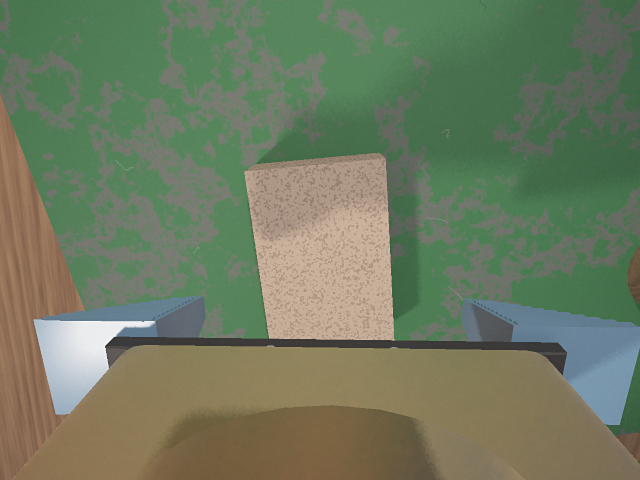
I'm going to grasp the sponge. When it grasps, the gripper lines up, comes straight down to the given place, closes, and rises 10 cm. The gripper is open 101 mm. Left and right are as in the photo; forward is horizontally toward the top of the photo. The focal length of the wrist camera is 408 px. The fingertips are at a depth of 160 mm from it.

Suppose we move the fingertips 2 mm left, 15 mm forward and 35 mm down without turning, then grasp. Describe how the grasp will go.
The fingers miss it, and close on air.

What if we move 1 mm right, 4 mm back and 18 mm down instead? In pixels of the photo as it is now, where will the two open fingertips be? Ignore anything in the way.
(219, 295) and (450, 298)

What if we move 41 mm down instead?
(229, 269) and (436, 270)

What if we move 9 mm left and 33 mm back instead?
(190, 377) and (432, 381)

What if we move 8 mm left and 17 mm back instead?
(190, 344) and (438, 348)

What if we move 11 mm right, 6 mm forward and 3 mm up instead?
(229, 295) and (495, 298)

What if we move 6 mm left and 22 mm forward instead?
(183, 255) and (451, 256)

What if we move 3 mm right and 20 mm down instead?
(224, 286) and (454, 288)

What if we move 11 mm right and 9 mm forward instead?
(231, 286) and (494, 289)
